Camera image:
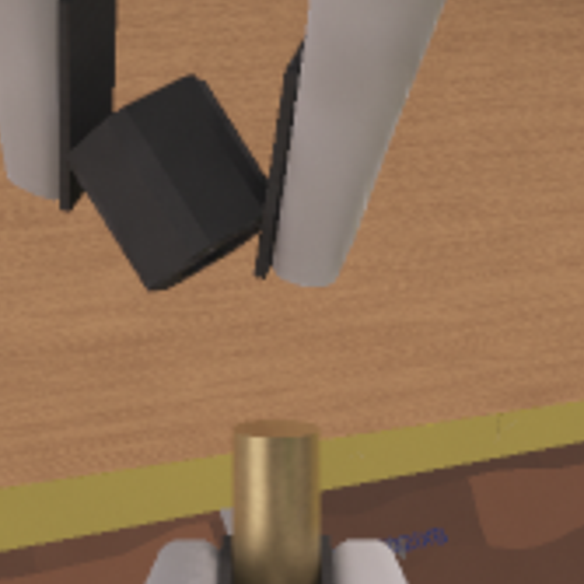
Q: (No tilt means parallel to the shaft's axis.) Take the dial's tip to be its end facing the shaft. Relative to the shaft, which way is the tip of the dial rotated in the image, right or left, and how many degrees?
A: Right, 32 degrees
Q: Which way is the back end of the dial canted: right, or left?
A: It's canted left.
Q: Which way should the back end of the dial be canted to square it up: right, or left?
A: It should be canted right.
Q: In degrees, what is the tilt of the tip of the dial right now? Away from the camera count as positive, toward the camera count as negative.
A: -10°
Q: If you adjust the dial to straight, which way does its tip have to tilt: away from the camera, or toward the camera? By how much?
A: Away from the camera, 10 degrees
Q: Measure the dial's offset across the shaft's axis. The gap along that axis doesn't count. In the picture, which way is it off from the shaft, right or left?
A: left
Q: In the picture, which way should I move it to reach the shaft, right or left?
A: right
